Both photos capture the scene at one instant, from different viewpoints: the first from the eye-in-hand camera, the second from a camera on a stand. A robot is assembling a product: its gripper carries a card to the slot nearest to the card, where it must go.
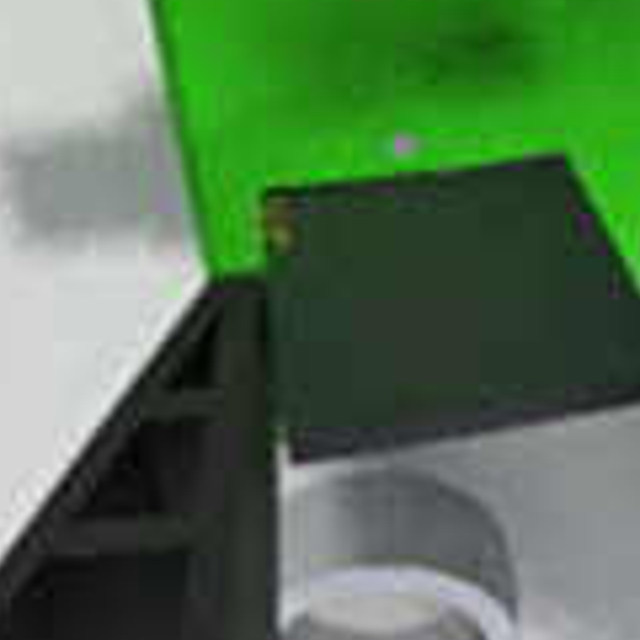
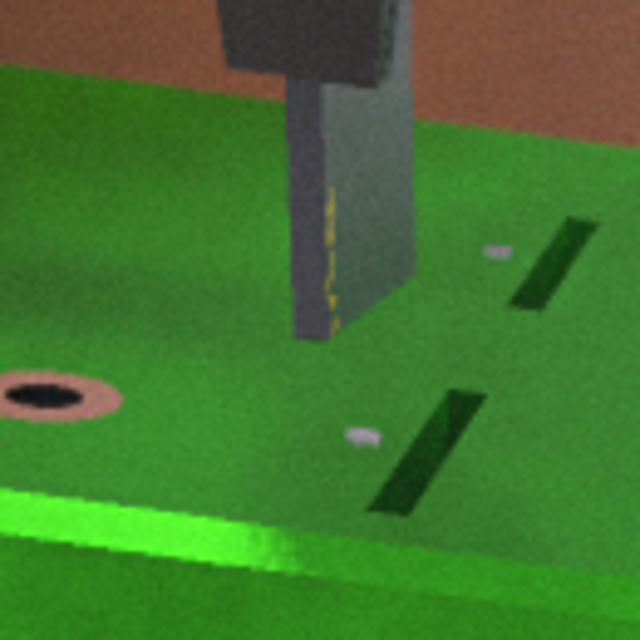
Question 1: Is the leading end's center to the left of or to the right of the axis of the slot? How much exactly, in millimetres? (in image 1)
right, 0.4 mm
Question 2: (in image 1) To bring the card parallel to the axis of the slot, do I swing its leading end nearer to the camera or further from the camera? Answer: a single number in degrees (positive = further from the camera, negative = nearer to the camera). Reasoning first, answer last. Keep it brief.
Leading end at [413, 186]
30 mm back along its center line: [482, 402]
If it were straight, that would be at [434, 447]
The difference has a component of 37.1 px nearer to the camera
At about 12.4 px/mm, that's 37.1 / 12.4 = 3.0 mm
Its tail end leans asin(3.0 / 30) = 6° that way, so its leading end points further from the camera
=> -6
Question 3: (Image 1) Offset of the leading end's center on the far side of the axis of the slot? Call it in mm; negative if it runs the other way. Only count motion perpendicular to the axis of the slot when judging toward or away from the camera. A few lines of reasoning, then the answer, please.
Image 1: leading end at [413, 186], slot at [408, 186]
Image 2: leading end at [357, 307], slot at [429, 449]
Let g be the gap along the axis, d the offset away from image 1's camera, and s the offset to the right in image 1
s ≈ 0.4 mm
In image 1 it looks 0.0 mm out along the axis: 0.53 g + 0.85 d = 0.0
In image 2 it looks 8.0 mm out along the axis: 0.95 g - 0.07 d + 0.31 s = 8.0
Solving: g = 7.9 mm, d = -4.9 mm
=> -4.9
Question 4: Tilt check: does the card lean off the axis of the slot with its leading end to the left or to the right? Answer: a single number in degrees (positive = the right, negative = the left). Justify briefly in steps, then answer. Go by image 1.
Leading end at [413, 186]
30 mm back along its center line: [482, 402]
If it were straight, that would be at [434, 447]
The difference has a component of 51.3 px to the right
At about 16.6 px/mm, that's 51.3 / 16.6 = 3.1 mm
Its tail end leans asin(3.1 / 30) = 6° that way, so its leading end points to the left
=> -6
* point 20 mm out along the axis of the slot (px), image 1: [418, 332]
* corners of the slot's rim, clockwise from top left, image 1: [260, 189], [553, 156], [555, 182], [265, 214]
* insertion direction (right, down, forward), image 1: [-0.08, -0.49, 0.87]
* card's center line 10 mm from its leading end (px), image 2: [353, 134]
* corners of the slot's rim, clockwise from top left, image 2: [449, 388], [488, 393], [408, 517], [365, 511]
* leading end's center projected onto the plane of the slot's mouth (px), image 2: [352, 435]
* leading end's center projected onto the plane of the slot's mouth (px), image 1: [409, 134]
